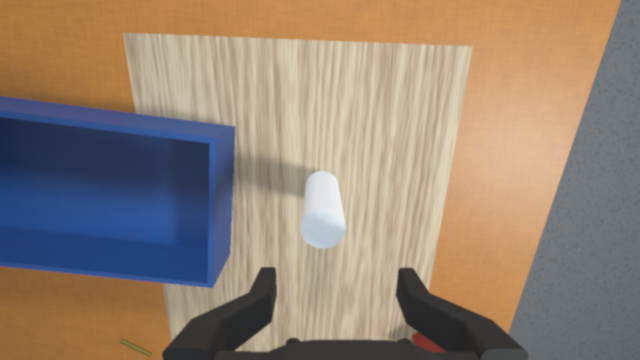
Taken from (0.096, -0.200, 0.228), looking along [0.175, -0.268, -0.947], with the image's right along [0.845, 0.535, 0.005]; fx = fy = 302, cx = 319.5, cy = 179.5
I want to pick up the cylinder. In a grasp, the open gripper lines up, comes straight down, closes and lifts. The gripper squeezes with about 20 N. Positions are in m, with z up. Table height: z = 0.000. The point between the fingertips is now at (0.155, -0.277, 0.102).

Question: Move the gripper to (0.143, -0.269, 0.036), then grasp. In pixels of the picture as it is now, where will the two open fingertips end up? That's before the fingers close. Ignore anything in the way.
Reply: (280, 205) and (367, 205)

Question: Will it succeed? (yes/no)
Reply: yes
